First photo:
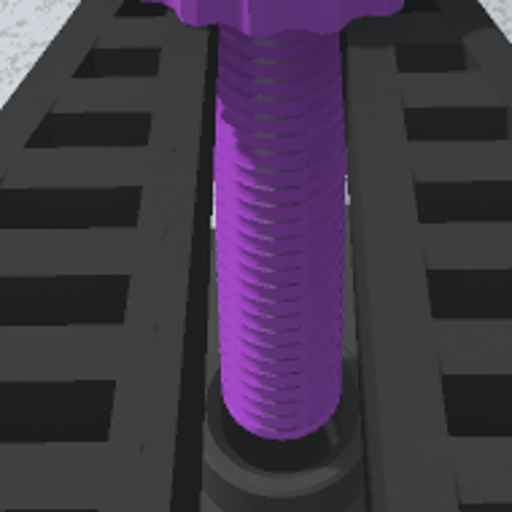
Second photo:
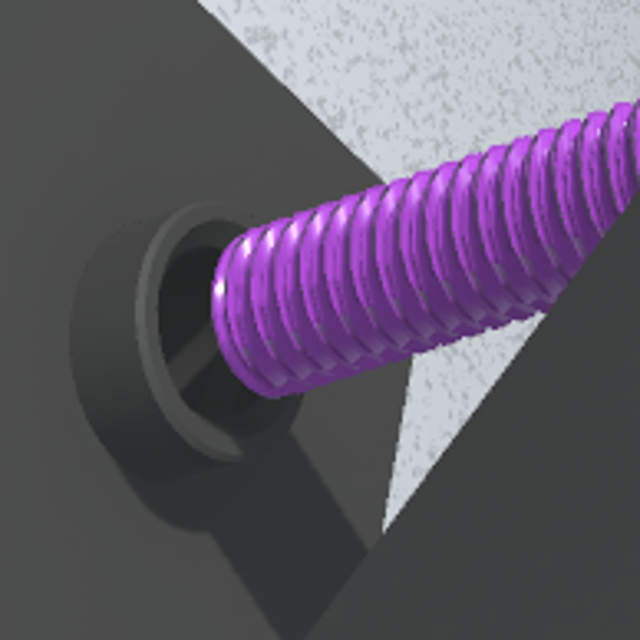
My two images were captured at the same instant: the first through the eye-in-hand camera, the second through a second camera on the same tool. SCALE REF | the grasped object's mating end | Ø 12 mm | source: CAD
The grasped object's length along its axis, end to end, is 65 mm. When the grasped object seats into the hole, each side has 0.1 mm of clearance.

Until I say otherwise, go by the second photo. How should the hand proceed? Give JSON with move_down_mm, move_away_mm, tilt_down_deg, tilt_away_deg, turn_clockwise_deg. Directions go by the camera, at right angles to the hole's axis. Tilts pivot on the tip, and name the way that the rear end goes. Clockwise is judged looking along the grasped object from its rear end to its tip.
{"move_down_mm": 0.1, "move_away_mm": 0.0, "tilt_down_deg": 0, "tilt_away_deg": 0, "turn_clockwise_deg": 0}
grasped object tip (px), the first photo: (281, 386)
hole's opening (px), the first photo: (282, 403)
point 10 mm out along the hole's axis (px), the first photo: (281, 334)
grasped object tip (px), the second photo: (263, 314)
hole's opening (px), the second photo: (233, 325)
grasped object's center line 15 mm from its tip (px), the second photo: (450, 251)
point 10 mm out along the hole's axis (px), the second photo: (355, 284)
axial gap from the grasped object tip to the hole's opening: 2.5 mm
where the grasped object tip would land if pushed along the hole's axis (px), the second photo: (233, 324)
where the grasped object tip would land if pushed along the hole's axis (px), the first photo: (281, 403)
